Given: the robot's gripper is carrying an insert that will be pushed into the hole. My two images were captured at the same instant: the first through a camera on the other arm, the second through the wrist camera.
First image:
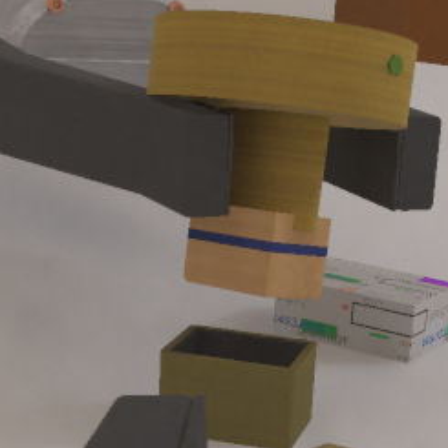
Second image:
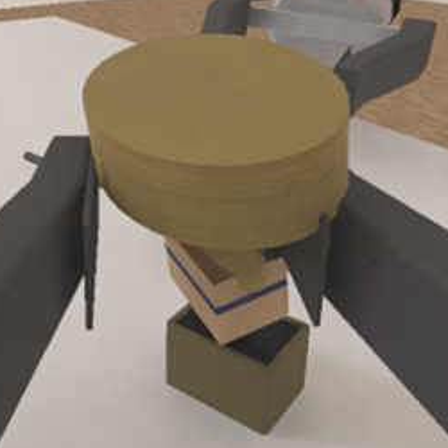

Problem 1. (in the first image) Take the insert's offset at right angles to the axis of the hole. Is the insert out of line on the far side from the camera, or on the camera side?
On the far side from the camera, 5.6 mm.
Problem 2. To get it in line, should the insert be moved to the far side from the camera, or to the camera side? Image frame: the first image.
To the camera side, 5.6 mm.
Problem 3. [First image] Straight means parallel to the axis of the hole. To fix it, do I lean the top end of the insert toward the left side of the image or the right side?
Left side
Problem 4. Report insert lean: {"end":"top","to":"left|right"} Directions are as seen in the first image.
{"end":"top","to":"right"}
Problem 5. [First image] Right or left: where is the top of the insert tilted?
right
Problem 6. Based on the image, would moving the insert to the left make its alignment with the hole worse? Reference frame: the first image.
No
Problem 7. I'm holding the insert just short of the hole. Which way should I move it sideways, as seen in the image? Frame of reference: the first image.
Left.
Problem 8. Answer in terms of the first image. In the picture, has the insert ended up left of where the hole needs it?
No
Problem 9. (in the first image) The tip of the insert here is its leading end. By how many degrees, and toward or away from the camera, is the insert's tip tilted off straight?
11 degrees, toward the camera.
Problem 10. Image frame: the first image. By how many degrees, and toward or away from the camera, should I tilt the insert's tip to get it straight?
11 degrees, away from the camera.
